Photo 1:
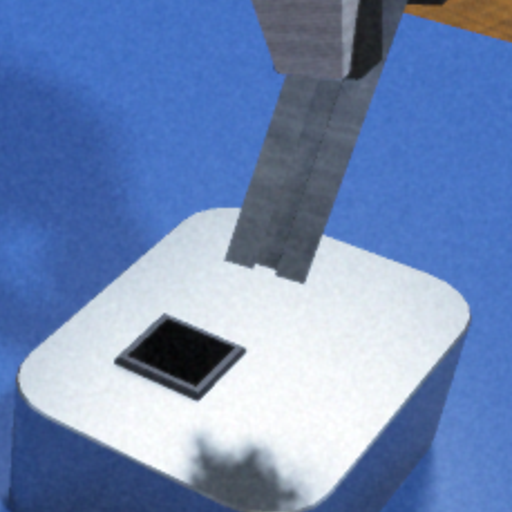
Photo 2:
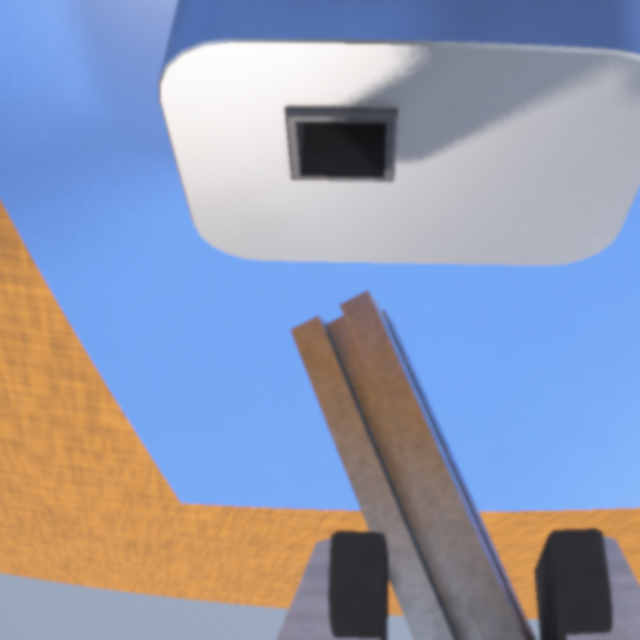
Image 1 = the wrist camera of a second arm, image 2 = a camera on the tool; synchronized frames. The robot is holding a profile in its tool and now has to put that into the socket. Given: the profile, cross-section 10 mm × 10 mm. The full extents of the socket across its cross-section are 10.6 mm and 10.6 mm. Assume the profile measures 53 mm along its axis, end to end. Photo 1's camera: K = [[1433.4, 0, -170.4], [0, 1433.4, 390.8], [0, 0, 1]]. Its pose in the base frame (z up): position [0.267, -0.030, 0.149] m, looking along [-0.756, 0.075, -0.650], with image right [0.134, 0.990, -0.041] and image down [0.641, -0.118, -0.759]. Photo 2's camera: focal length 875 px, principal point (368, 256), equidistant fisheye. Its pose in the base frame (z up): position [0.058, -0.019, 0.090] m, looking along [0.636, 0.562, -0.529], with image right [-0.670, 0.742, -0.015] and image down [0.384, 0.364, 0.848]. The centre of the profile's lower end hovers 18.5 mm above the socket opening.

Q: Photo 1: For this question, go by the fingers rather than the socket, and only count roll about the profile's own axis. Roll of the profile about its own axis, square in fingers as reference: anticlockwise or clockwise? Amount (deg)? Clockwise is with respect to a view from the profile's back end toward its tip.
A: 18 degrees anticlockwise

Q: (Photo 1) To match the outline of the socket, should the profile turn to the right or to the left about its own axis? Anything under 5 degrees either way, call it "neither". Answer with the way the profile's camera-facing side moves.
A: Left

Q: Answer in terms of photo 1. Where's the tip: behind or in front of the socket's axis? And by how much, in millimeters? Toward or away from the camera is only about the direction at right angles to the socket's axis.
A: 3.2 mm in front

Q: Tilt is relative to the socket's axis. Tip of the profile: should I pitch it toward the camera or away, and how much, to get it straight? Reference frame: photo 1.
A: Away, 20°

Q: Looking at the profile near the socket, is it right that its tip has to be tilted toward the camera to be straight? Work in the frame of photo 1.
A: No

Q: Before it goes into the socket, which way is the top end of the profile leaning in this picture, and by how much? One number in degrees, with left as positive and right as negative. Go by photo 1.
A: -9°

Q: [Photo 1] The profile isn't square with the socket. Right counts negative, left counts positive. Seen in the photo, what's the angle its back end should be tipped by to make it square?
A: 9°

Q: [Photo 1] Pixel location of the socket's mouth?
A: (181, 351)

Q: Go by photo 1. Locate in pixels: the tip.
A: (266, 263)

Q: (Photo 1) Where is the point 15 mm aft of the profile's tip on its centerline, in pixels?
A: (306, 148)

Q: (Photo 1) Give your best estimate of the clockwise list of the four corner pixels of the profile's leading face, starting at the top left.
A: (230, 242), (308, 265), (304, 284), (223, 260)

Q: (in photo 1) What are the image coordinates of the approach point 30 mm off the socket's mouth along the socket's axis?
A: (209, 162)

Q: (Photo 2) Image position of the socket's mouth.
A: (341, 150)

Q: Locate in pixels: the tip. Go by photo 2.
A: (342, 324)

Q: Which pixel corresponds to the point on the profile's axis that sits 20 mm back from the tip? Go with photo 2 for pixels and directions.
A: (407, 476)

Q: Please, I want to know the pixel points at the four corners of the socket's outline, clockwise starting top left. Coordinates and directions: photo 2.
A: (295, 121), (387, 122), (384, 178), (299, 176)

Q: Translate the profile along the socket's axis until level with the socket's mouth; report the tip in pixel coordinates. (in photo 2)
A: (347, 196)

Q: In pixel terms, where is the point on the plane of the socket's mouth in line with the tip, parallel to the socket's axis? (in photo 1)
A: (244, 376)

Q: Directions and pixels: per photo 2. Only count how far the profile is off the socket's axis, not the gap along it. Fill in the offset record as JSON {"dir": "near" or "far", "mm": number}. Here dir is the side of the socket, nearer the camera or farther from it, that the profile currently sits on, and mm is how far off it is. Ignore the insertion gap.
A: {"dir": "far", "mm": 9.3}
